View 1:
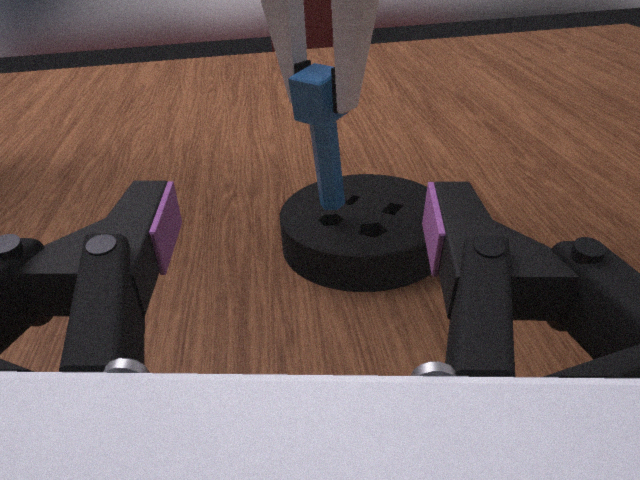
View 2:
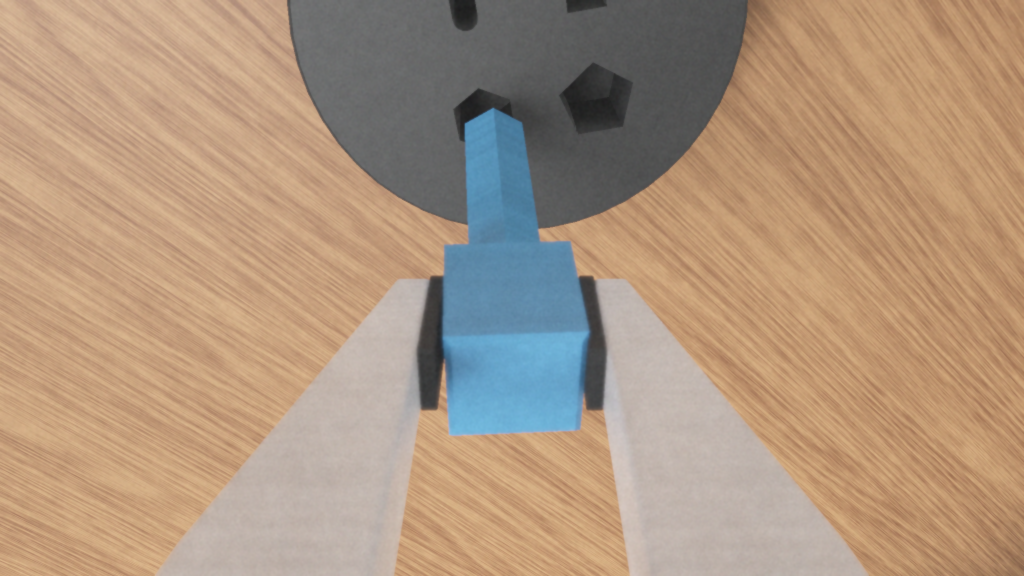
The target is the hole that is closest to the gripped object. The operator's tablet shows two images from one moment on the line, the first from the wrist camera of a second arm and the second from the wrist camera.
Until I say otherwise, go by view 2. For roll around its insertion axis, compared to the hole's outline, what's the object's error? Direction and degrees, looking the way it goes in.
Clockwise 9.3°
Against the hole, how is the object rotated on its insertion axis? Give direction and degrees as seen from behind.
Clockwise 9.3°
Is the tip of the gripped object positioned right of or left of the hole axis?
right
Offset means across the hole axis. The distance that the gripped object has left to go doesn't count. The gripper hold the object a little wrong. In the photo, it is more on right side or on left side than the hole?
Right side
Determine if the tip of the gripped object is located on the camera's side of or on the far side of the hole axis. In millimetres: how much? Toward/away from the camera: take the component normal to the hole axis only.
far side, 0.3 mm
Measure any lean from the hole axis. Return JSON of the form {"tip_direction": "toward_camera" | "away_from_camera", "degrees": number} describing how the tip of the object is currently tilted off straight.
{"tip_direction": "toward_camera", "degrees": 7.4}
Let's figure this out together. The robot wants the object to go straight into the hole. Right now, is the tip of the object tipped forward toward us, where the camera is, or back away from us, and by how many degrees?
Forward toward us, 7.4 degrees.
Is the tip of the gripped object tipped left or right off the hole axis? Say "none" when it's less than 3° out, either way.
none
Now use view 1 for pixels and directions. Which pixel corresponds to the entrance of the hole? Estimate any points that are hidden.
(330, 219)
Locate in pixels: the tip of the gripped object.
(332, 203)
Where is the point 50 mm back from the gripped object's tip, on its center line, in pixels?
(322, 121)
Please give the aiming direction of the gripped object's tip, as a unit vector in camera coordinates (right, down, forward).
[0.12, 0.78, 0.62]
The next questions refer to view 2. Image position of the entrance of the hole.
(484, 120)
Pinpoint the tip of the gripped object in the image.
(493, 138)
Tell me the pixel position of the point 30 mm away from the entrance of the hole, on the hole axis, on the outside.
(486, 171)
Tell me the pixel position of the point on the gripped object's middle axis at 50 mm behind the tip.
(506, 279)
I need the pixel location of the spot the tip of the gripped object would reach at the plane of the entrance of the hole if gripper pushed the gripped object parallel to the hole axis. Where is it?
(492, 120)
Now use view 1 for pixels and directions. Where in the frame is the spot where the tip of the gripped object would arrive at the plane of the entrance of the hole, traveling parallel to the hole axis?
(333, 220)
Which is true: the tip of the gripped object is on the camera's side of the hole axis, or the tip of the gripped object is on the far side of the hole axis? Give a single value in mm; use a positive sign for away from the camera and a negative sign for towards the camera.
-1.3
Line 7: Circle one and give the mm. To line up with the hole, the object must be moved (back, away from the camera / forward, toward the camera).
Back, away from the camera, 1.3 mm
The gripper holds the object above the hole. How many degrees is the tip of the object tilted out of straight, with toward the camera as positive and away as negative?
-6.4°
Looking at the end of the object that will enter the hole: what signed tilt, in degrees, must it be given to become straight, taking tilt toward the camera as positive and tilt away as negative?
6.4°
